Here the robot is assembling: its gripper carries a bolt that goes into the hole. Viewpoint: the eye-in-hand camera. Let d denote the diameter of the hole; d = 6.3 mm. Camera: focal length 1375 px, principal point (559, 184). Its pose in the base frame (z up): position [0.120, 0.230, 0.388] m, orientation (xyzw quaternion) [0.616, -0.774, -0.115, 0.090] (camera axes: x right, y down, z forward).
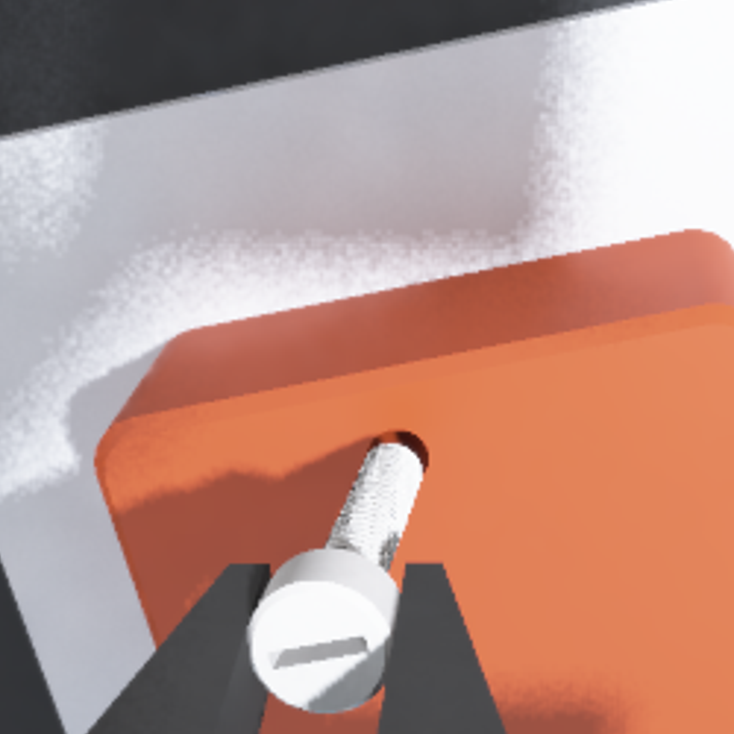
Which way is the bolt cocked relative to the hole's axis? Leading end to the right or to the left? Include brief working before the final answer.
Leading end at (393, 470)
30 mm back along its center line: (321, 644)
If it were straight, that would be at (346, 660)
The difference has a component of 28.2 px to the left
At about 13.07 px/mm, that's 28.2 / 13.07 = 2.2 mm
Its back end leans asin(2.2 / 30) = 4° that way, so its leading end points to the right
Answer: Right

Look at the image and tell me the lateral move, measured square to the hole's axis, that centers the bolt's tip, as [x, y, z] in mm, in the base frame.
[-1.0, 0.3, 0.0]

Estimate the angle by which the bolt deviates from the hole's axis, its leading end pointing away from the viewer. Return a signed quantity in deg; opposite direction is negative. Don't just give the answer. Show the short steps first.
If it were straight, the bolt would be seen about 29° from end-on
It's seen about 28° from end-on
Its back end leans 29 - 28 = 1° toward the viewer, so its leading end points away from the viewer
Answer: 1

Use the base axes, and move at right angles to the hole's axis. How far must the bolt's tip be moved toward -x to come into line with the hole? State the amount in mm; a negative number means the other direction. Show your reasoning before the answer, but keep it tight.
Move to the right ≈ 0.2 mm, along [-0.46, -0.89, 0.00]
Move away from the viewer ≈ 1.0 mm, along [-0.89, 0.46, 0.00]
x: 0.2 × -0.46 + 1.0 × -0.89 = -1.0 mm
Answer: 1.0

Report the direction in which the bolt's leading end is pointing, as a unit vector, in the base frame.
[-0.06, -0.05, -1.00]

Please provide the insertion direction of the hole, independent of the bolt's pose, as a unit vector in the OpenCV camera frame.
[0.00, -0.29, 0.96]

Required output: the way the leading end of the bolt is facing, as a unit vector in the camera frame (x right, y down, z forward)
[0.07, -0.24, 0.97]

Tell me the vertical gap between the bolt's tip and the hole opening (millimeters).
4.5

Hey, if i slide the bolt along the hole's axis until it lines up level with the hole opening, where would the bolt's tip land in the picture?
(398, 448)
